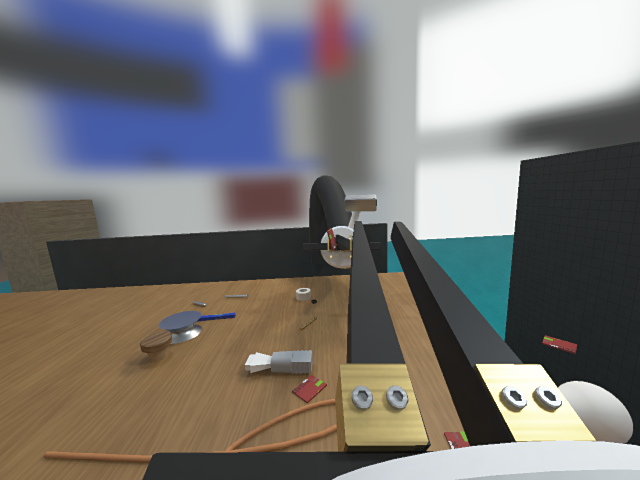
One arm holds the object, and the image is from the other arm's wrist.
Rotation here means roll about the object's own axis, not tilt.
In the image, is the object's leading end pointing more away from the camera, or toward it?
toward
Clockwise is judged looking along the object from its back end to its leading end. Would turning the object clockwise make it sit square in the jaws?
no
